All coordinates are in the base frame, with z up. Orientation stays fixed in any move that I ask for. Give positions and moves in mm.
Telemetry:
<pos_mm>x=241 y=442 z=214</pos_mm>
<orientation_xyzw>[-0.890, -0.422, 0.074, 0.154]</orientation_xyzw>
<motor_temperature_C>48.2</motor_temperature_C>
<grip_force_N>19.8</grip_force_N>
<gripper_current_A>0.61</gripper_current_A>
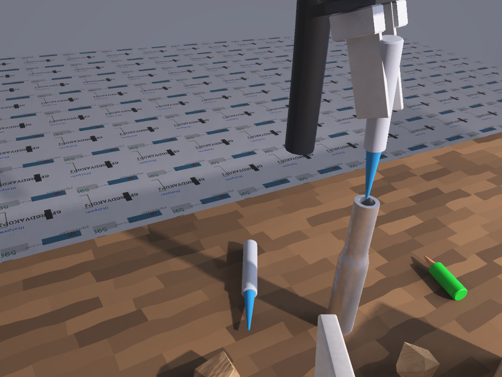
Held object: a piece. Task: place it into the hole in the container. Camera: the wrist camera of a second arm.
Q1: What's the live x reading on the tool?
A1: 241
